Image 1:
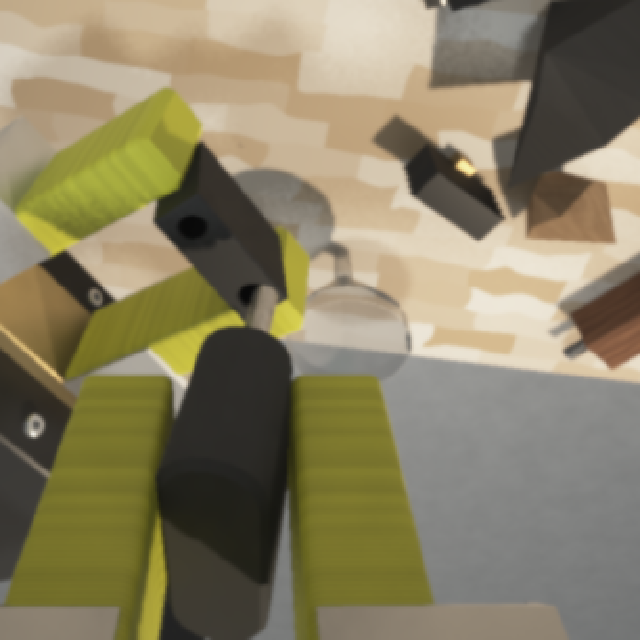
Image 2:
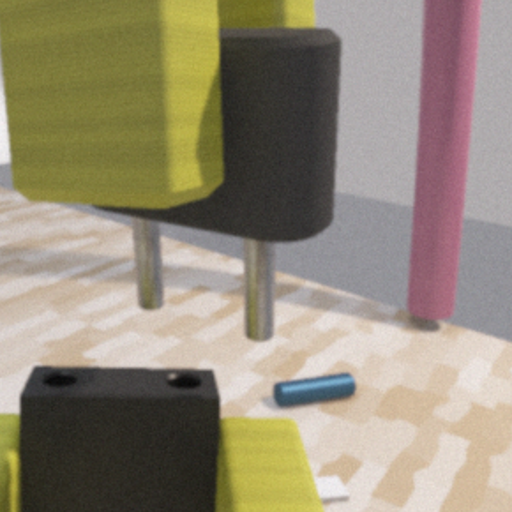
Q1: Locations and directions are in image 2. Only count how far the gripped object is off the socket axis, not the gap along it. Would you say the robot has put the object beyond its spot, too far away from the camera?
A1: Yes
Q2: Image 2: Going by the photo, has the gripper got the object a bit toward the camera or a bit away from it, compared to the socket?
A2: A bit away from the camera, 1.2 mm.
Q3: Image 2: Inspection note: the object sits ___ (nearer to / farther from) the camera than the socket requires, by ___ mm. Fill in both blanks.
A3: Farther from, 1.2 mm
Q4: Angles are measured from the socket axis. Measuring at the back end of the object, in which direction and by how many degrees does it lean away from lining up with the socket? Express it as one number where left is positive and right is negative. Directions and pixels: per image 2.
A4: +5°
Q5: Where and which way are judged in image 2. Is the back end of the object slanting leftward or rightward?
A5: It slants leftward.
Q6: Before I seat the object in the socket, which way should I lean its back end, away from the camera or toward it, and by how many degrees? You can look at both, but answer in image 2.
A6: Away from the camera, by 12 degrees.
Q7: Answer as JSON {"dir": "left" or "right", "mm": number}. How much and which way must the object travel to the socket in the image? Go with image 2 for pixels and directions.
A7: {"dir": "left", "mm": 12.0}
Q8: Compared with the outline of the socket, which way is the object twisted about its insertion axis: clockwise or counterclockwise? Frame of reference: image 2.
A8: It's twisted clockwise.
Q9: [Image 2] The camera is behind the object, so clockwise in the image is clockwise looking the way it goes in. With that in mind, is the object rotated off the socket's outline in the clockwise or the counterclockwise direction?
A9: It's rotated off in the clockwise direction.
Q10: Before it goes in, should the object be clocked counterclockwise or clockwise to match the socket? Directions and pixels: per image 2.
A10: counterclockwise
